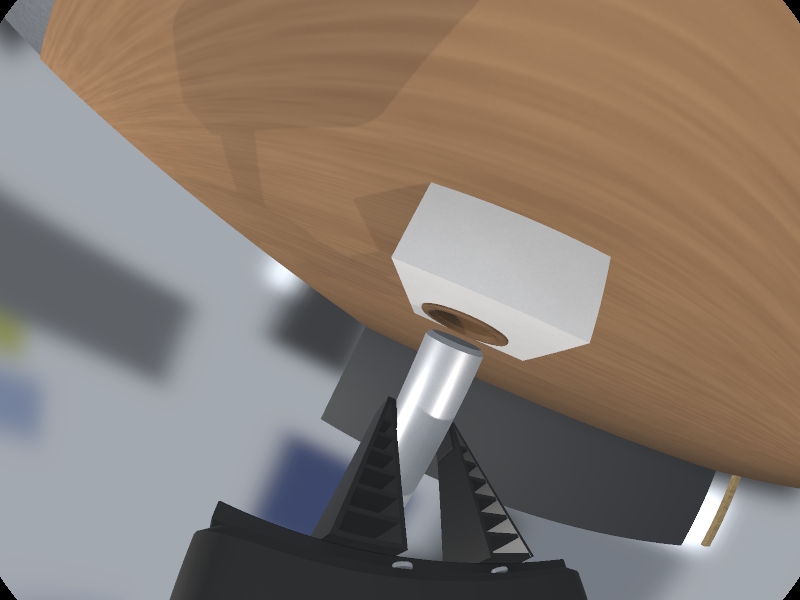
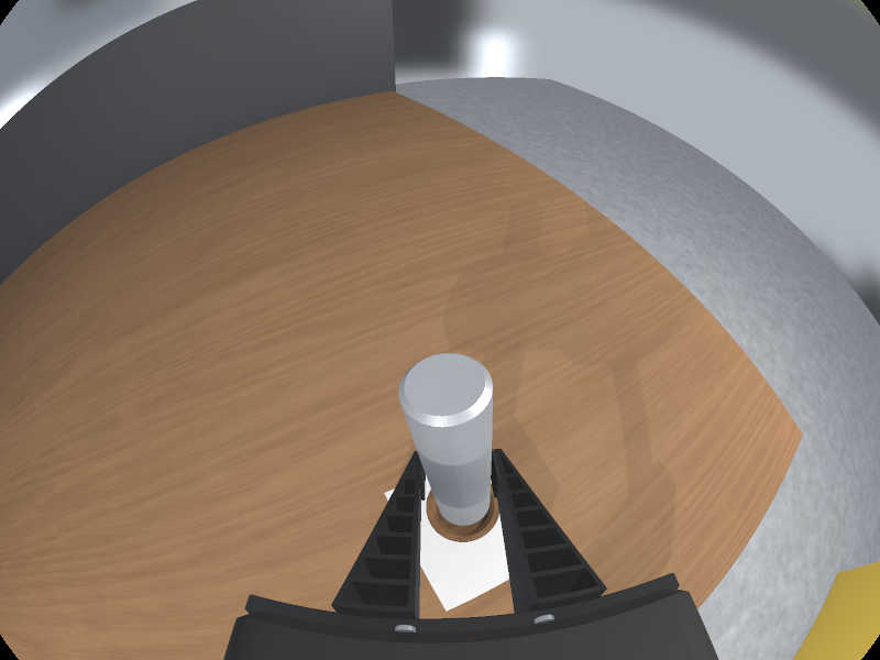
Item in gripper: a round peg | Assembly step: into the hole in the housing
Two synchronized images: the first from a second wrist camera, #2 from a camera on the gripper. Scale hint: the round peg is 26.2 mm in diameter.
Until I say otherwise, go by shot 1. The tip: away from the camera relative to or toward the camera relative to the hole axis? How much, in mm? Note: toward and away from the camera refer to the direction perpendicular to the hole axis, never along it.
away, 1.2 mm

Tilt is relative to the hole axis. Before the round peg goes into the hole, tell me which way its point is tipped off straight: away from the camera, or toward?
Toward

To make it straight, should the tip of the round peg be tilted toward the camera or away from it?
The tip should be tilted 14° away from the camera.
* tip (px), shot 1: (456, 339)
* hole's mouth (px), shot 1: (463, 327)
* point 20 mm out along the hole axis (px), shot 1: (443, 371)
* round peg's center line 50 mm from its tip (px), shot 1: (410, 439)
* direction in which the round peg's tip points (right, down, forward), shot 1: [0.38, -0.92, -0.06]
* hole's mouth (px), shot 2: (463, 506)
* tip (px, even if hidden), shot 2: (464, 502)
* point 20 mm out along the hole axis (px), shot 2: (466, 501)
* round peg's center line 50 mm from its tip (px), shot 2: (457, 461)
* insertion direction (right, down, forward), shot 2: [-0.01, 0.60, 0.80]
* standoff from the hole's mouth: 5.8 mm
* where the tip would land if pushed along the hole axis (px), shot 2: (463, 504)
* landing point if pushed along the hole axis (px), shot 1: (462, 327)

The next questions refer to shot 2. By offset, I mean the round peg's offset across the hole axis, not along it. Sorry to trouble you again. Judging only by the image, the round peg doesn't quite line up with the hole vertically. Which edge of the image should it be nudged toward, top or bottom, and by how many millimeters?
Bottom, 1.3 mm

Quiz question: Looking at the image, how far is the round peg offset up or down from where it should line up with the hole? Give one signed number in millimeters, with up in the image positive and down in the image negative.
+1.3 mm

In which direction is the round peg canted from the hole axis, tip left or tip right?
right

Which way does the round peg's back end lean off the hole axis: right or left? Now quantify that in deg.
left, 7°
